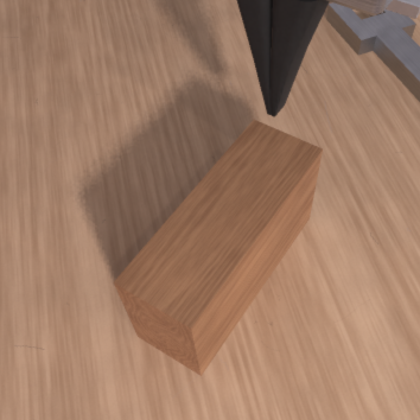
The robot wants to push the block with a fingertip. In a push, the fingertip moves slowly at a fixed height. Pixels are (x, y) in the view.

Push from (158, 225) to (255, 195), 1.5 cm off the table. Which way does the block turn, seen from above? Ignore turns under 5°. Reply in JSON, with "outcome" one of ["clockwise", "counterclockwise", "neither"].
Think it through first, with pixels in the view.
In the view, it goes mostly right.
The center of mass is at (228, 245). Projected to the push's height, it's at (228, 260).
The push's line passes above the center of mass.
Pushing right, above the center of mass, turns it clockwise.
Answer: {"outcome": "clockwise"}
